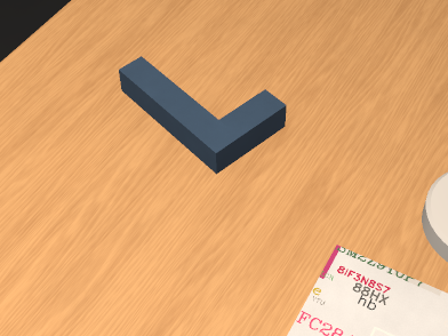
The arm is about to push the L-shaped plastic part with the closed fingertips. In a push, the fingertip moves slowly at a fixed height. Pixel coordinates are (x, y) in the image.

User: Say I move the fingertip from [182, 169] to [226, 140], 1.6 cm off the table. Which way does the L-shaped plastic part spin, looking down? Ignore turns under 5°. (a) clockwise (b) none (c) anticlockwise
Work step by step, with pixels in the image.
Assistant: In the image, it goes mostly right.
The center of mass is at [198, 115].
The push's line passes below the center of mass.
Pushing right, below the center of mass, turns it counterclockwise.
Answer: c
